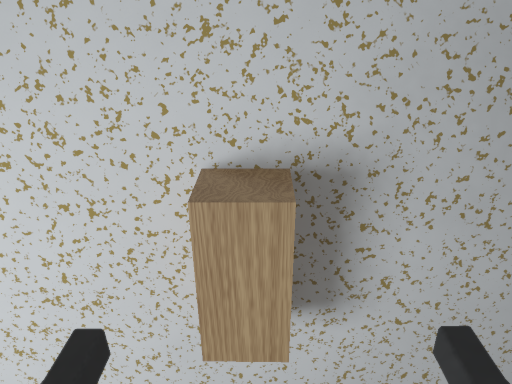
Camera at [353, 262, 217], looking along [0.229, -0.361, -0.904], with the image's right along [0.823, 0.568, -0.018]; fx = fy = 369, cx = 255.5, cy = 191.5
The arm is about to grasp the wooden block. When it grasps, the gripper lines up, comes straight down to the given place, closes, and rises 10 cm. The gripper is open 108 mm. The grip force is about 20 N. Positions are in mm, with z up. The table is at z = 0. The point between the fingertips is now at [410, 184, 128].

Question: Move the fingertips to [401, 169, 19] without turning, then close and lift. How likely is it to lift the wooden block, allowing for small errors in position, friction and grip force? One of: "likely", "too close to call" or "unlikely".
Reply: likely

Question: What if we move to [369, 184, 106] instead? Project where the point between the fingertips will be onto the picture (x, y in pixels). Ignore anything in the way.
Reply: [174, 241]

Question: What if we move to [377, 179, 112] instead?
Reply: [184, 274]

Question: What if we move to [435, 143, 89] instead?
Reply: [260, 348]

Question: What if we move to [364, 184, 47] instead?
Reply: [192, 173]

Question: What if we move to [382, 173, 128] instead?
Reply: [177, 323]
